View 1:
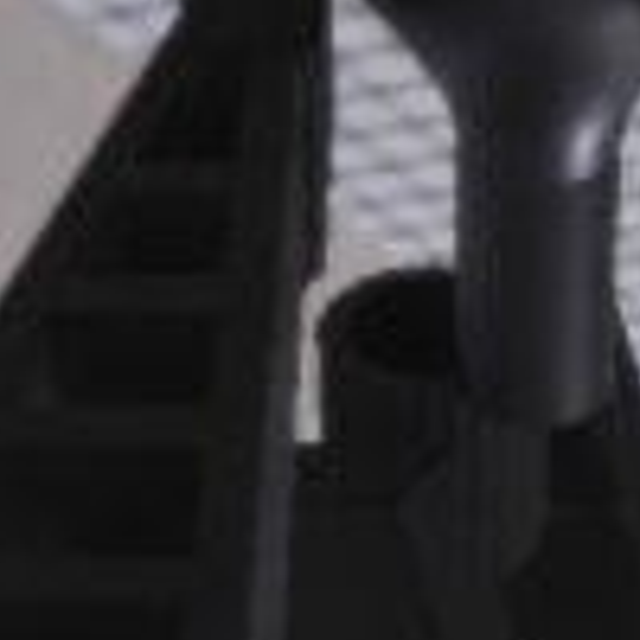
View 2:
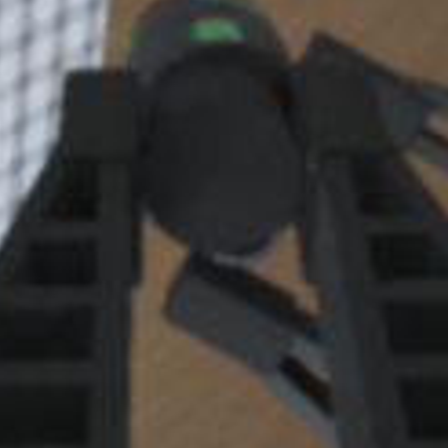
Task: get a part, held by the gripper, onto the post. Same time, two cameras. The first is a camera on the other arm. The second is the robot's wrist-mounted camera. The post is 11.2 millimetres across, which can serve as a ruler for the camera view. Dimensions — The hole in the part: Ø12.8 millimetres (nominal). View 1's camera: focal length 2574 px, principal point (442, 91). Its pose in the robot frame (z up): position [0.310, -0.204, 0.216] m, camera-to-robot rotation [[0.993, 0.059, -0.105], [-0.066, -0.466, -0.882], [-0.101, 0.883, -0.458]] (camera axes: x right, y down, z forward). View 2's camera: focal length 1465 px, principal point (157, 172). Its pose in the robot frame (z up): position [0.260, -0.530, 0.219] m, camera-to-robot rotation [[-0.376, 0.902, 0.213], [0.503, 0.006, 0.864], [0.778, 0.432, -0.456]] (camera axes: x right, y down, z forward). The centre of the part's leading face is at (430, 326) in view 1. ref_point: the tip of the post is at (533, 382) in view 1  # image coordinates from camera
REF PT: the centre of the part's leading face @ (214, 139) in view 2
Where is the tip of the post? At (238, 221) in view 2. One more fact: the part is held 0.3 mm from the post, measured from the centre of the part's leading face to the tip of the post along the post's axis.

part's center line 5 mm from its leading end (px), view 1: (431, 382)
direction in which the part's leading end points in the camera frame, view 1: [-0.01, -0.88, -0.48]
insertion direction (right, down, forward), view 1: [0.00, -0.87, -0.49]
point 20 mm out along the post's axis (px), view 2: (250, 271)
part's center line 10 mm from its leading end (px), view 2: (218, 159)
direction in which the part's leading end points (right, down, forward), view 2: [0.00, -0.25, 0.97]
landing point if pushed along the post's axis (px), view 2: (214, 138)
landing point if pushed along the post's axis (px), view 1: (430, 323)
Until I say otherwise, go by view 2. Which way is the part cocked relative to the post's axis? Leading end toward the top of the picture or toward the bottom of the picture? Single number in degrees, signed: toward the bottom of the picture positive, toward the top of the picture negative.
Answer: -1
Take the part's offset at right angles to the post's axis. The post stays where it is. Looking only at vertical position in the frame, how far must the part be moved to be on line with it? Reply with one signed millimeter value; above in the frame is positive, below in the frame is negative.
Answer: -10.0 mm
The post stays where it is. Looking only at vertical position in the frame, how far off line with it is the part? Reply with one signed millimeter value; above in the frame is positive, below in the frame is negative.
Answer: +10.0 mm
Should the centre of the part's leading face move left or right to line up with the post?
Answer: right
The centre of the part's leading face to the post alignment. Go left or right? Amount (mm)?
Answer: 3.0 mm right
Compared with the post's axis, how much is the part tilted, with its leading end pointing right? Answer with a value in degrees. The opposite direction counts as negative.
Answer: 0
